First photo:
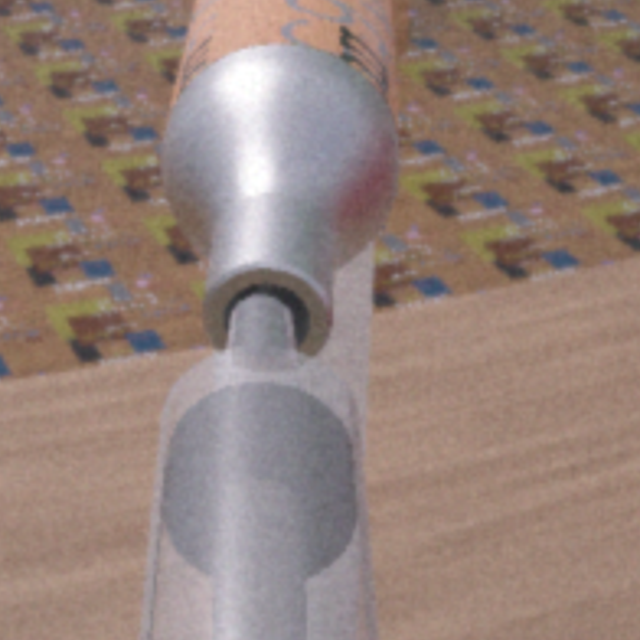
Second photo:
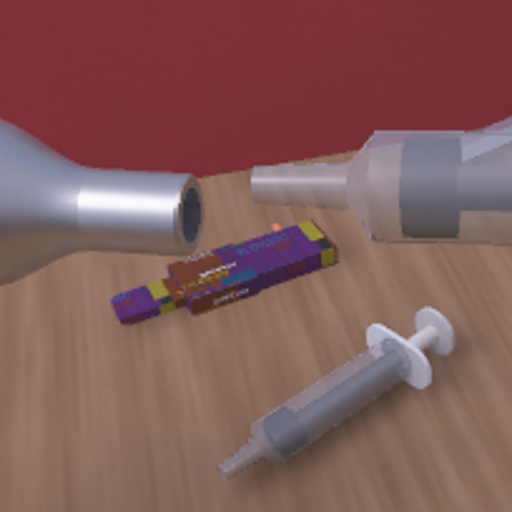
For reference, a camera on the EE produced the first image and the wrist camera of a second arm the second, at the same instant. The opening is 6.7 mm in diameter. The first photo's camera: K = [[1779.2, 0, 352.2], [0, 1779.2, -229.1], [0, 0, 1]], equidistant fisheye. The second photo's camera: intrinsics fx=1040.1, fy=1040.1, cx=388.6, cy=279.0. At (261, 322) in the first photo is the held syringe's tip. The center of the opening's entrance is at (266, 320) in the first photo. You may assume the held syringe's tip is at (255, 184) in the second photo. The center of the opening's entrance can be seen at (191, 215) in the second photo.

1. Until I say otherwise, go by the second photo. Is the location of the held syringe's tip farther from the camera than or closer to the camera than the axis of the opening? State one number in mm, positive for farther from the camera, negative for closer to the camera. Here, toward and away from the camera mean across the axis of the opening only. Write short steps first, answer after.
The second photo: tip at (255, 184), opening at (191, 215)
The first photo: tip at (261, 322), opening at (266, 320)
Let g be the gap along the axis, d the offset away from the second photo's camera, and s the offset downward in the second photo
s ≈ -4.1 mm
In the second photo it looks 7.1 mm out along the axis: 0.94 g + 0.34 d + 0.01 s = 7.1
In the first photo it looks -0.4 mm across the axis (right is positive): 0.86 d - 0.51 s = -0.4
Solving: g = 8.6 mm, d = -2.9 mm
=> -2.9
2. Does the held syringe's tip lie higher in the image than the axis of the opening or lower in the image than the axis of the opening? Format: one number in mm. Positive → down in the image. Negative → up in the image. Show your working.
Tip at (255, 184), opening at (191, 215)
Gap along the axis ≈ 8.6 mm
Pushed straight in, it lands at (184, 180)
Its miss has a component of 34.3 px up in the image
Scale that way ≈ 8.41 px/mm
Offset = 34.3 / 8.41 = 4.1 mm
=> -4.1
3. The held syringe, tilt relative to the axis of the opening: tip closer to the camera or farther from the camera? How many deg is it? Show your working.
If it were straight, the held syringe would be seen about 74° from end-on
It's seen about 75° from end-on
Its tail end leans 75 - 74 = 1° farther from the camera, so its tip points closer to the camera
=> 1° closer
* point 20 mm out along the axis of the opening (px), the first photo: (254, 469)
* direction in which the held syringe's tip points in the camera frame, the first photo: [-0.04, -0.20, 0.98]
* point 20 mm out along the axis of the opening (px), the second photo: (354, 225)
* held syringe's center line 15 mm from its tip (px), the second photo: (383, 186)
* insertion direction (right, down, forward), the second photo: [-0.99, -0.07, 0.15]
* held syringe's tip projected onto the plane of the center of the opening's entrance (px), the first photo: (266, 264)
